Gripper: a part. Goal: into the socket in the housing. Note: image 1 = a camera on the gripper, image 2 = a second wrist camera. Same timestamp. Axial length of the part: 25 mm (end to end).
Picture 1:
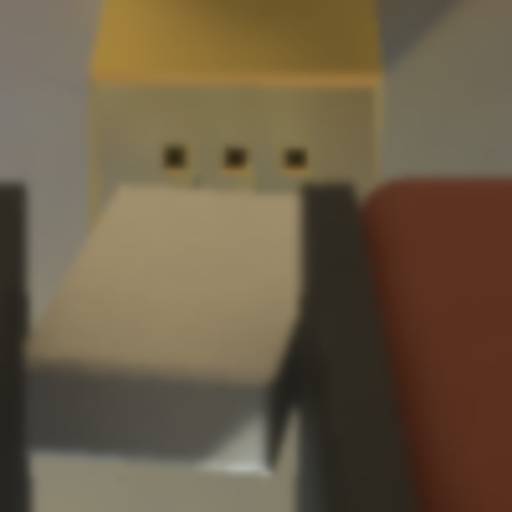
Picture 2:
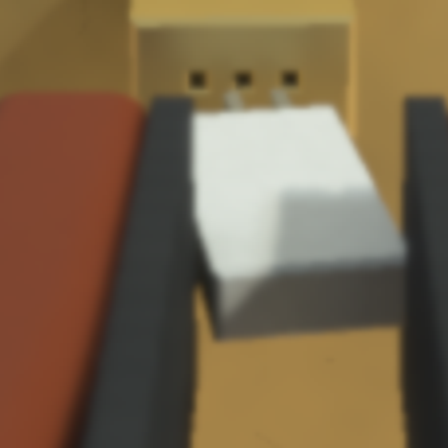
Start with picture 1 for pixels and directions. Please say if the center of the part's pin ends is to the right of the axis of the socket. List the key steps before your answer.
Tip at (252, 182), socket at (235, 159)
Gap along the axis ≈ 2.8 mm
Pushed straight in, it lands at (252, 159)
Its miss has a component of 17.4 px right
Scale that way ≈ 23.5 px/mm
Offset = 17.4 / 23.5 = 0.7 mm
So: Yes
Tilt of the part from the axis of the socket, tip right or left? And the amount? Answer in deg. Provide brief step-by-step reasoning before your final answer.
Tip at (252, 182)
20 mm back along its center line: (168, 365)
If it were straight, that would be at (246, 377)
The difference has a component of 78.3 px left
At about 28.88 px/mm, that's 78.3 / 28.88 = 2.7 mm
Its rear end leans asin(2.7 / 20) = 8° that way, so its tip points right
So: 8° right
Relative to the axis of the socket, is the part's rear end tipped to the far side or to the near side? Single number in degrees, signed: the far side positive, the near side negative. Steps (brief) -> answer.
If it were straight, the part would be seen about 20° from end-on
It's seen about 20° from end-on
Its rear end leans 20 - 20 = 0°
So: 0
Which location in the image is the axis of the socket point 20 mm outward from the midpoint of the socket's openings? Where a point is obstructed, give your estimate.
(226, 345)
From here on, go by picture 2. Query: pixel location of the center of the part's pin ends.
(230, 98)
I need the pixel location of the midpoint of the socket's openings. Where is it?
(243, 81)
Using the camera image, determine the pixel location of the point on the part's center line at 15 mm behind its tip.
(276, 211)
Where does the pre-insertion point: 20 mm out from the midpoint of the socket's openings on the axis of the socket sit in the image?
(250, 227)
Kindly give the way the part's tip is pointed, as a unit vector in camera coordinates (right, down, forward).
[-0.18, -0.29, 0.94]
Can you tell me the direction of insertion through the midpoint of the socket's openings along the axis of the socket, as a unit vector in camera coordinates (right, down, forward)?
[-0.04, -0.27, 0.96]
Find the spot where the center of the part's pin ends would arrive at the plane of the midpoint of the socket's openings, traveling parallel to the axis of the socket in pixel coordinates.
(230, 81)
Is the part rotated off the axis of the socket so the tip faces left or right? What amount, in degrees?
8° left
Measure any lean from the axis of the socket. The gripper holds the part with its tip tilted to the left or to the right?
The tip is tilted to the left.
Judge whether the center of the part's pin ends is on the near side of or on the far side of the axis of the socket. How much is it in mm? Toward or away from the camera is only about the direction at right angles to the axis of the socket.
0.0 mm
